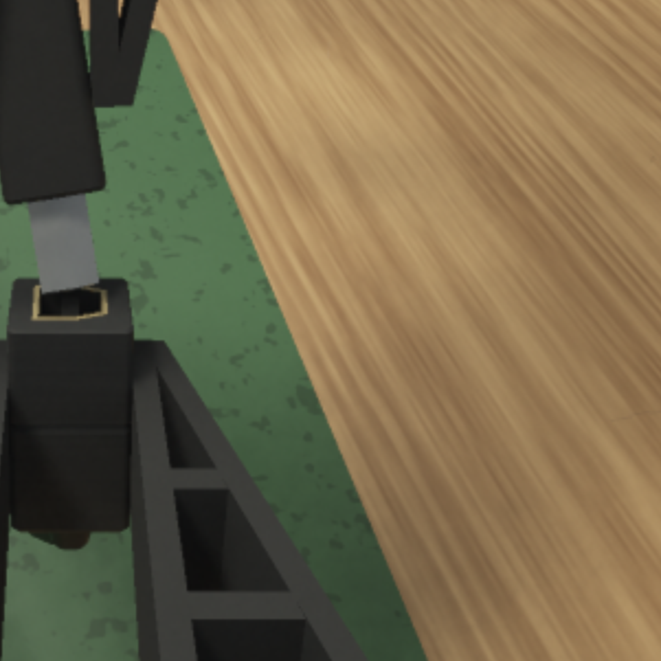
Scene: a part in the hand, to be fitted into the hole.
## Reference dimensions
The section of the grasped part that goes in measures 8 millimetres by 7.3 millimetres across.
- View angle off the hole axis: 64.9°
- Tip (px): [70, 284]
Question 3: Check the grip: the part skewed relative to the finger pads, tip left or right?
Right
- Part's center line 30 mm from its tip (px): [33, 53]
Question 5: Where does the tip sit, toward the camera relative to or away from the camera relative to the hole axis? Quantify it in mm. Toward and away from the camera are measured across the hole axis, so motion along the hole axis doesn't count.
Away, 2 mm
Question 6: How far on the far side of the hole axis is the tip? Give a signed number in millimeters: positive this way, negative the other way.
2
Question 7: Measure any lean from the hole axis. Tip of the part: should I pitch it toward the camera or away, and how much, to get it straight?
Away, 13.3°
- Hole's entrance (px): [70, 302]
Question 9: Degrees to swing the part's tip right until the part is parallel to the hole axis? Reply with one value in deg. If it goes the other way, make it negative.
-9.0
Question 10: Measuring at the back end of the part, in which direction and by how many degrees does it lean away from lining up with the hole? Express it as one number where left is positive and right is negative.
+9.0°
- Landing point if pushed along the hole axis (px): [70, 295]
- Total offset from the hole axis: 2 mm
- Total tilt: 16.0°
